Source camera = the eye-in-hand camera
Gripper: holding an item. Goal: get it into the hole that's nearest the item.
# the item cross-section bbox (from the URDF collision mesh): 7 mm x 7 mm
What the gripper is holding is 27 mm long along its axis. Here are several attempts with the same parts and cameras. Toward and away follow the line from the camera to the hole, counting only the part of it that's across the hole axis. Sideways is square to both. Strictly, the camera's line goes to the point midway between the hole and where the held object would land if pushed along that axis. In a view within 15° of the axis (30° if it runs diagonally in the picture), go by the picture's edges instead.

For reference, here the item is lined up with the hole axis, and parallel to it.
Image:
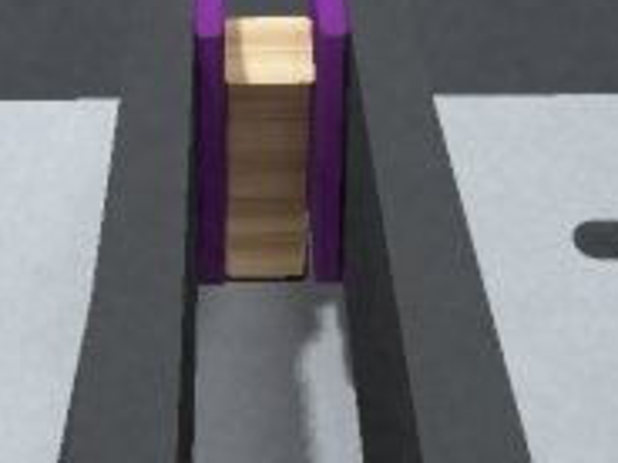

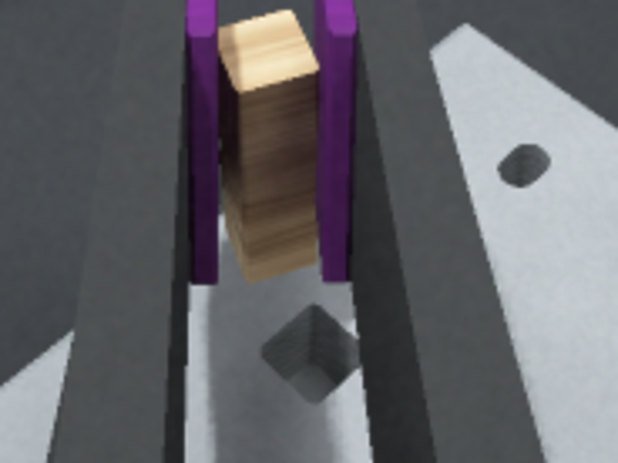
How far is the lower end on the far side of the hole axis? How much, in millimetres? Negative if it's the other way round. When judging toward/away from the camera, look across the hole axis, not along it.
4

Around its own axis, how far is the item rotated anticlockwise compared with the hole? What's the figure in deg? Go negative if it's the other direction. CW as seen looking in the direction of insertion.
-25

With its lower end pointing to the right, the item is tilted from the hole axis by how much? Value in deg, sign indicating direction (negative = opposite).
2

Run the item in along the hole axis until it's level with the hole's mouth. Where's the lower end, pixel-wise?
(269, 312)

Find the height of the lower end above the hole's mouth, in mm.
12 mm

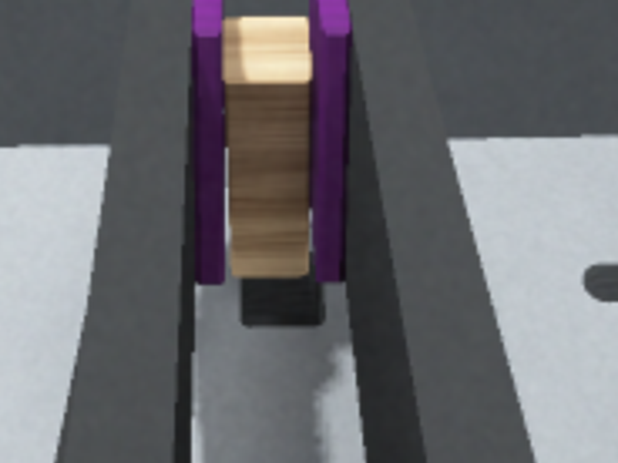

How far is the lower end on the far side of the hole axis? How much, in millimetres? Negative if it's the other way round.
1

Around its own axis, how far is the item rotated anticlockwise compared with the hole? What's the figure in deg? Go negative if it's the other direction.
0

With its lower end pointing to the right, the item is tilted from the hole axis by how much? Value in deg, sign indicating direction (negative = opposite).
1

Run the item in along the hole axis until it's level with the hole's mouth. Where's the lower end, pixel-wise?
(268, 282)

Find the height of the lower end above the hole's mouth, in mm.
6 mm

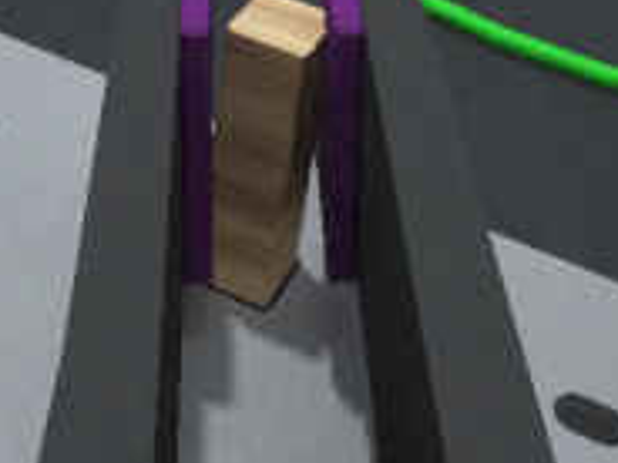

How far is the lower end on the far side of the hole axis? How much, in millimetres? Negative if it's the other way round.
0

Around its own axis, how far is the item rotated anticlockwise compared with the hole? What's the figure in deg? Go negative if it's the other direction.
0

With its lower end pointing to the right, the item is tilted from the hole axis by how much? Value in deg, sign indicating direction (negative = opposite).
0

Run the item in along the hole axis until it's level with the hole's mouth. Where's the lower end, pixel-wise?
(246, 268)

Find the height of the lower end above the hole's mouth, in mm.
0 mm

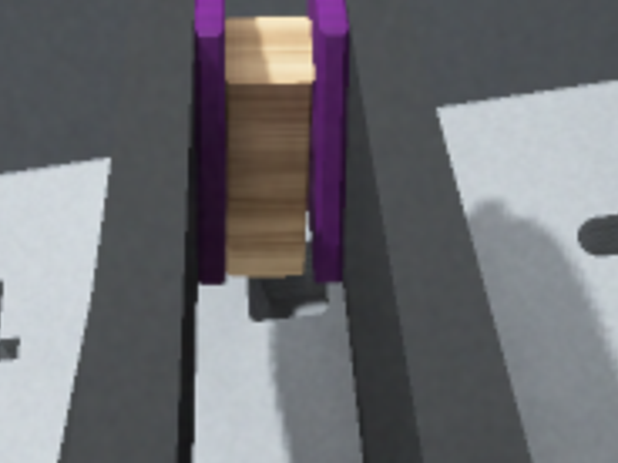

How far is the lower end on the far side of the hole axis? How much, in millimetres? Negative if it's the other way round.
-2

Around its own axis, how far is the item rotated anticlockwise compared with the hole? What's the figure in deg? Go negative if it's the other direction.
0

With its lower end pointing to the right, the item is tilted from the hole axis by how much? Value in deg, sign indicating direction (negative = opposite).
-14

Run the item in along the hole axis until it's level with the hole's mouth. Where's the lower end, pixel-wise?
(289, 301)

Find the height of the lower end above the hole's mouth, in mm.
11 mm
